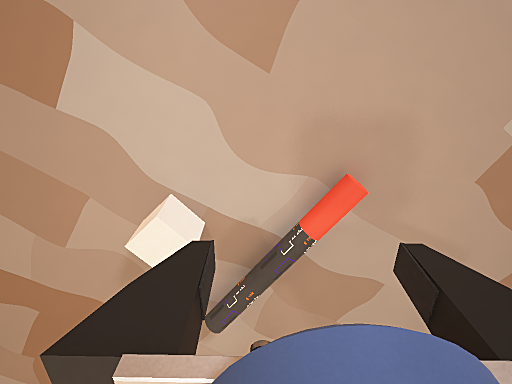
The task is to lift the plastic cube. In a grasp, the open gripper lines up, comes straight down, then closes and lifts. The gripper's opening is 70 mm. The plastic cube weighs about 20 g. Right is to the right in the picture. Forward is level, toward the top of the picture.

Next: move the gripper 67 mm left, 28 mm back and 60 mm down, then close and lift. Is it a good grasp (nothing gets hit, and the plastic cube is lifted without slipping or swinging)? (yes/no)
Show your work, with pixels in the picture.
Open fingertips: (121, 230) and (235, 232)
Their height above the table: 8 mm
Way in: clear.
The fingers overlap it by 20 mm from their tips.
Width at the pads: 38 mm
Once gripped, the pads press on it head-on.
Weight: about 20 g
Center of mass: (167, 233), 2 mm horizontally from the middle of where it's gripped
The pads can hold that.
Answer: yes
